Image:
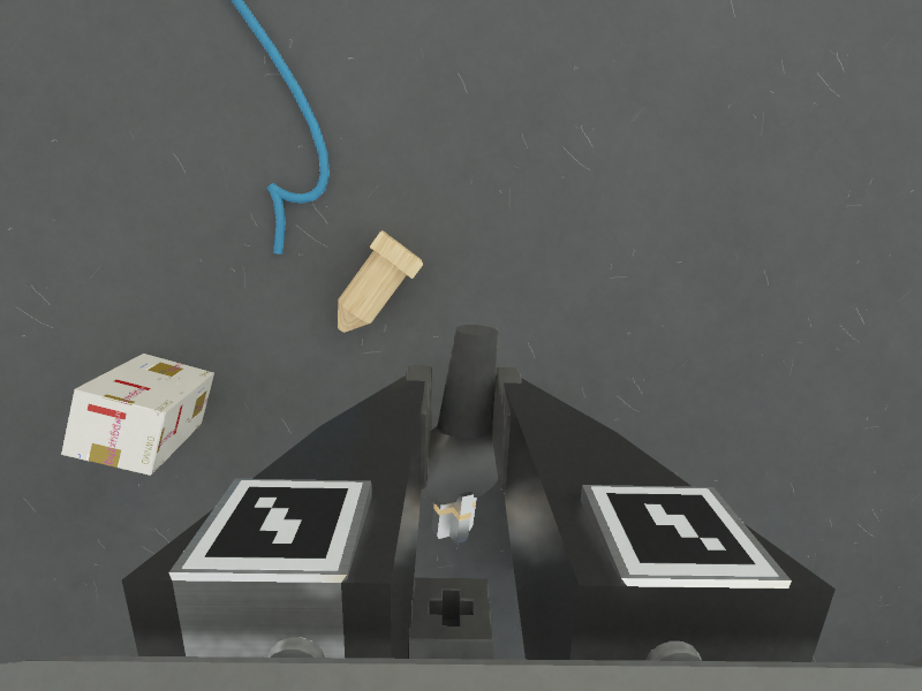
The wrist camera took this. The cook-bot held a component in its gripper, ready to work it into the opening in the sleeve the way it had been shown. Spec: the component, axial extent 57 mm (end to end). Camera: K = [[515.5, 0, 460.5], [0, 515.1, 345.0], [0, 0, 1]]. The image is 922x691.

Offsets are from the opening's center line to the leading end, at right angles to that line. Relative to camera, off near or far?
Far
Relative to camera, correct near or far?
Near
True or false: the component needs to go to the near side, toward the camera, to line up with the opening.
True
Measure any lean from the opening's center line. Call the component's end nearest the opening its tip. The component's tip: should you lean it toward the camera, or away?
away
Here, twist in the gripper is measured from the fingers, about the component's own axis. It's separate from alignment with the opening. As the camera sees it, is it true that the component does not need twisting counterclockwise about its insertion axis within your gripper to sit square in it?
Yes
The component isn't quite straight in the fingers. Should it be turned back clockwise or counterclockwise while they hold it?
It should be turned back clockwise, 29 degrees.
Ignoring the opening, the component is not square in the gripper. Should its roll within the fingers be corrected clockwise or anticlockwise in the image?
Clockwise
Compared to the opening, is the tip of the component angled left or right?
Left.
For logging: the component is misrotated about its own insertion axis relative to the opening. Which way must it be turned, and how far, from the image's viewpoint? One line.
clockwise 29 degrees
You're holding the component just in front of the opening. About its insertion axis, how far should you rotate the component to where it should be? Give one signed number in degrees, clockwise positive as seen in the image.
+29°
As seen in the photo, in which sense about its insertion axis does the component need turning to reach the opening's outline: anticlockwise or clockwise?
clockwise
